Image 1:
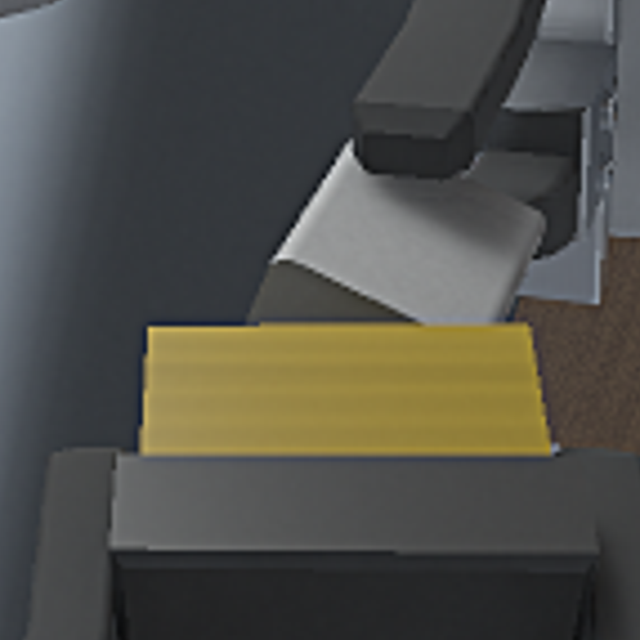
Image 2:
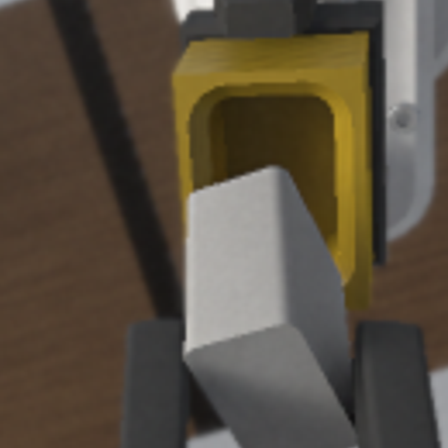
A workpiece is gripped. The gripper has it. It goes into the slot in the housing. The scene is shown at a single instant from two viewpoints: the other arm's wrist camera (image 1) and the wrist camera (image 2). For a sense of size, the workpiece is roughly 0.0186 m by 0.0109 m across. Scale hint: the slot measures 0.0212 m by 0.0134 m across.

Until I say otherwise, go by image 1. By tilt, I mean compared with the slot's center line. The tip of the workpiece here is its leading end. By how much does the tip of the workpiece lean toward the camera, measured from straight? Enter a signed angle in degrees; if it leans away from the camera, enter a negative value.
8°
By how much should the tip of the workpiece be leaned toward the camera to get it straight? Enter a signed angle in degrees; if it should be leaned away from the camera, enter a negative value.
-8°
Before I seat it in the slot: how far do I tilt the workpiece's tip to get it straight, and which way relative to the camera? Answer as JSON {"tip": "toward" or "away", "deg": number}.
{"tip": "away", "deg": 8}
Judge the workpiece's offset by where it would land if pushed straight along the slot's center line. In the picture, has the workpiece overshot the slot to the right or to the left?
It has overshot to the right.
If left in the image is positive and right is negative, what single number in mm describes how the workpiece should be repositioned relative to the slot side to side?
+2.3 mm
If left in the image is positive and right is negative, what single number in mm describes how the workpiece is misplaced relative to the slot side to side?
-2.3 mm
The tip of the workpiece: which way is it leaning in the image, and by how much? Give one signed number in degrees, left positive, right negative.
19°
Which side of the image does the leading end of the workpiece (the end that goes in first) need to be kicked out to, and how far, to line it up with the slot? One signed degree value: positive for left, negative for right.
-19°
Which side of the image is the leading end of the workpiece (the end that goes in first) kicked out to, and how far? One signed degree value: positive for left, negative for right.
19°
